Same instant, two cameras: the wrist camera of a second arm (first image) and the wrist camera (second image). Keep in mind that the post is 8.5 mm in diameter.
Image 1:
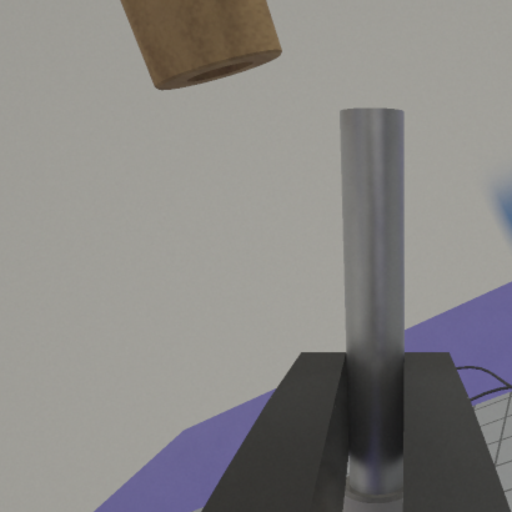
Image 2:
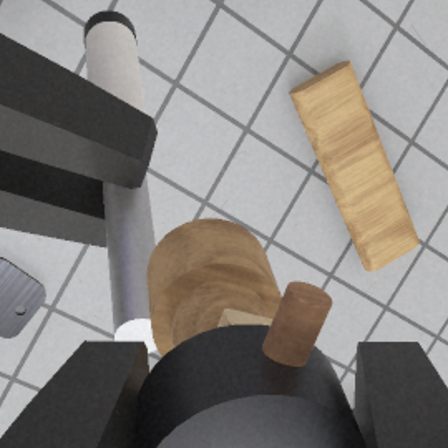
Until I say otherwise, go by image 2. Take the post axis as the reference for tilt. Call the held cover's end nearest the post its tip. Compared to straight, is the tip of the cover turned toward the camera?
No
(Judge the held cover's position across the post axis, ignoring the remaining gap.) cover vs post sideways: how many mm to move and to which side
11.4 mm, left
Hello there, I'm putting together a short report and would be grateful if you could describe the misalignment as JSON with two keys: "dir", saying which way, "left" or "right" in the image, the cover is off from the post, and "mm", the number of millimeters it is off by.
{"dir": "right", "mm": 11.4}
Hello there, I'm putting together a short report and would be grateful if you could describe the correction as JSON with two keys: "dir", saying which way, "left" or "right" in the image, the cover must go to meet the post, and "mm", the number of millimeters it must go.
{"dir": "left", "mm": 11.4}
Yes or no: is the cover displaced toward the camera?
Yes
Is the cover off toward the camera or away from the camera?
toward the camera
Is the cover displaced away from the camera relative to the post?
No
